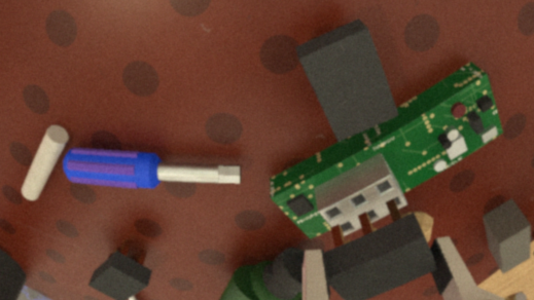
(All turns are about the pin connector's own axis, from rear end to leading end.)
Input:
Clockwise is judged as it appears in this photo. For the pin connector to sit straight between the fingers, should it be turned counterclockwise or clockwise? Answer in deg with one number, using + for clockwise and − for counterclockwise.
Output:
30.9
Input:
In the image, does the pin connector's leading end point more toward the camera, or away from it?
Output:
Away
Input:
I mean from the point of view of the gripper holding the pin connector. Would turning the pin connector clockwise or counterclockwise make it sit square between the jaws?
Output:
Clockwise
